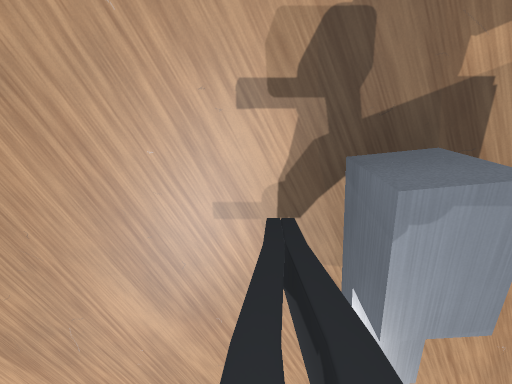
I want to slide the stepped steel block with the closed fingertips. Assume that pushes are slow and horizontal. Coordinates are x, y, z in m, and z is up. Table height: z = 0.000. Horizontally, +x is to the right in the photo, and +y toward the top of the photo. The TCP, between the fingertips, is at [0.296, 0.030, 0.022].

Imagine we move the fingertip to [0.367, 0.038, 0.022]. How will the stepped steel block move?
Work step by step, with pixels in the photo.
The push goes from [279, 238] to [430, 226].
In the photo, it goes mostly right.
The center of mass is at [399, 272].
The push's line passes above the center of mass.
Pushing right, above the center of mass, turns it clockwise.
Answer: It slides, and turns clockwise by about 25° (seen from above).

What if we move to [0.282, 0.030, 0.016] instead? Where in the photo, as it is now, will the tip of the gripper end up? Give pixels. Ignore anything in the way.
[252, 232]

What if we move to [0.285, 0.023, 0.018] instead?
[257, 247]

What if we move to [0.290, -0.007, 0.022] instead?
[267, 297]

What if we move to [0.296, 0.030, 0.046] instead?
[284, 272]
